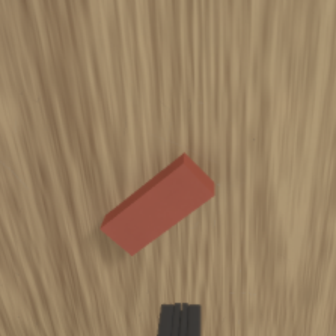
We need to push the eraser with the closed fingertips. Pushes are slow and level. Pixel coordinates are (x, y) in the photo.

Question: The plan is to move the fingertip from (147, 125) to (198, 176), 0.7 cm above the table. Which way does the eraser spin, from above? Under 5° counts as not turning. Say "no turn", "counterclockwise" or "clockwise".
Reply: clockwise
